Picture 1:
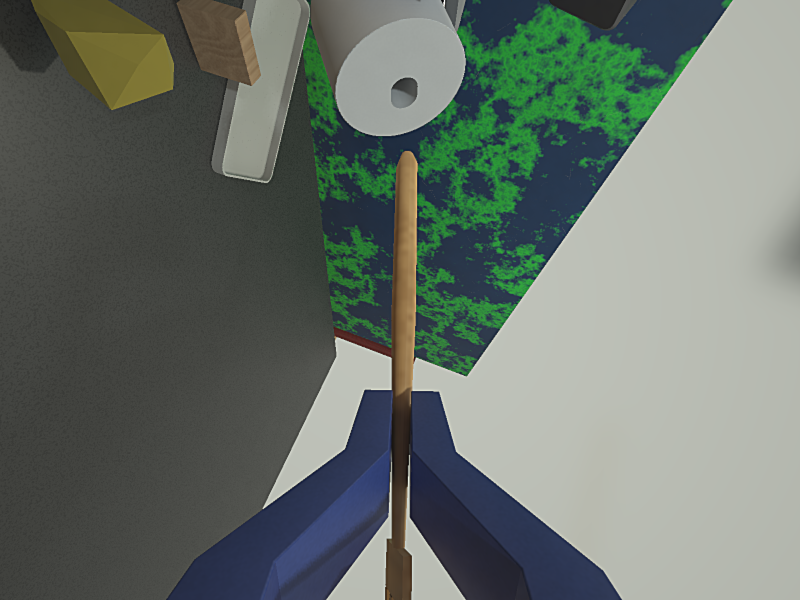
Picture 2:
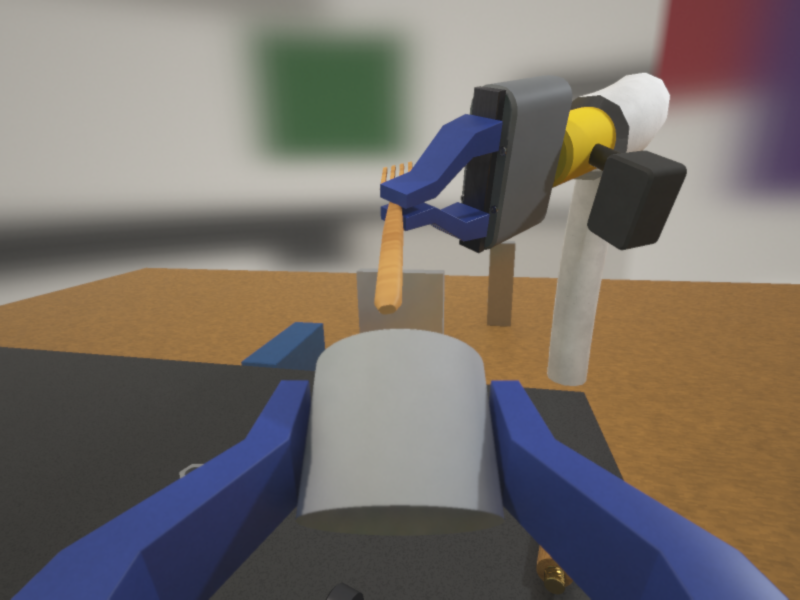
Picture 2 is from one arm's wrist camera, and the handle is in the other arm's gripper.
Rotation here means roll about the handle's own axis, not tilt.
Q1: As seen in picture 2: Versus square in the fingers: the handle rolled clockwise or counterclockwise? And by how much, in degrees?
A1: counterclockwise, 13°
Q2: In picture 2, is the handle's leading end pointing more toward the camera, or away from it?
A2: toward
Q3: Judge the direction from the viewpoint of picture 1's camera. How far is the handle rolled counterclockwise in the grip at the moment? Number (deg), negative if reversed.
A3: -13
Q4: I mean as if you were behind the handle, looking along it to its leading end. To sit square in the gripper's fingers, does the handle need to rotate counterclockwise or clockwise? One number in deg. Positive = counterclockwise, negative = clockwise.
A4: +13
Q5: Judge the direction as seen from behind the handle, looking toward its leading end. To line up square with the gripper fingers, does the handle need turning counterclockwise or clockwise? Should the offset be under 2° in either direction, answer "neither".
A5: counterclockwise
